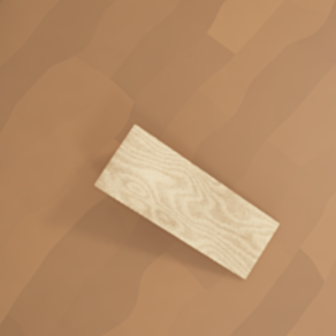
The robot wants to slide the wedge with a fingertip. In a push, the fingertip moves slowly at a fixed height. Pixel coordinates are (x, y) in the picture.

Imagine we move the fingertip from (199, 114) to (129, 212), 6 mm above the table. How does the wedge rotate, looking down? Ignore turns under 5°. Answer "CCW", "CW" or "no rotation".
CCW
